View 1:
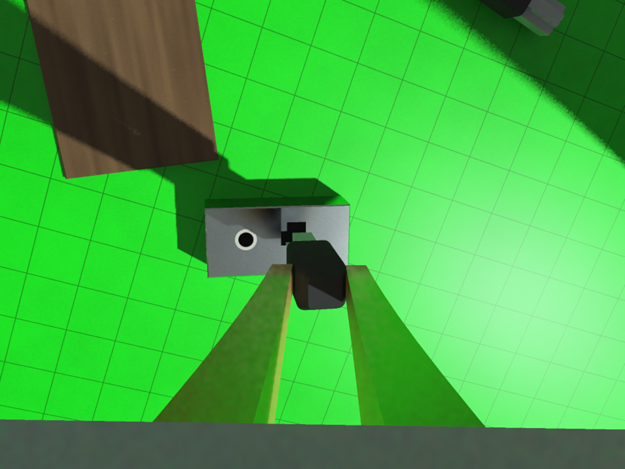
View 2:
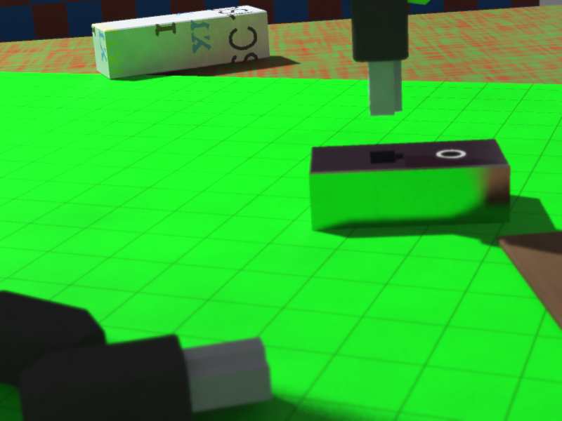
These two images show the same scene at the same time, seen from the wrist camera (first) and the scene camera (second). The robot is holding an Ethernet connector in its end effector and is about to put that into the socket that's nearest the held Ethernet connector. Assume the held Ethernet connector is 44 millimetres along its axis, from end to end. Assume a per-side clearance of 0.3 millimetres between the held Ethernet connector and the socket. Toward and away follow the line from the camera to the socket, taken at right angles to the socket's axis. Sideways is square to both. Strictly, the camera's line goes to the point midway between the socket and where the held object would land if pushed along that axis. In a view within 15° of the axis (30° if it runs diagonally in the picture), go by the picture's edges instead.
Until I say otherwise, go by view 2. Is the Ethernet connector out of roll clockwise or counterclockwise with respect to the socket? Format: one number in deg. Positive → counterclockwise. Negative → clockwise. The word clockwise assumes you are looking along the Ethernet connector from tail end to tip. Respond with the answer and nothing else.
0
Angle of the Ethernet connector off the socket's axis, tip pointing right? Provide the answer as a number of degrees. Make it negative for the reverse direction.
0
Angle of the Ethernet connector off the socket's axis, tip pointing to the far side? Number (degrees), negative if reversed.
0
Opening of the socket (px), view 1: x=296, y=237
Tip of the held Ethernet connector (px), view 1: x=301, y=248
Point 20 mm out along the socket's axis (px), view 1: x=304, y=253
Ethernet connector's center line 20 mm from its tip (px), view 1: x=311, y=266
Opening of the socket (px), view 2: x=383, y=157
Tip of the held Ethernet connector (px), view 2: x=381, y=110
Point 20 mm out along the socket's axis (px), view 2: x=381, y=86
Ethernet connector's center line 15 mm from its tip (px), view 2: x=380, y=56
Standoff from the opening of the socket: 13.1 mm
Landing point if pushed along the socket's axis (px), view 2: x=383, y=156
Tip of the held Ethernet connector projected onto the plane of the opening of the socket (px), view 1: x=296, y=238
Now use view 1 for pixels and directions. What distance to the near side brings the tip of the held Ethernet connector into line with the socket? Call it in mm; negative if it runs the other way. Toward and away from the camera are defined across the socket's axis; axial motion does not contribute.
0.2
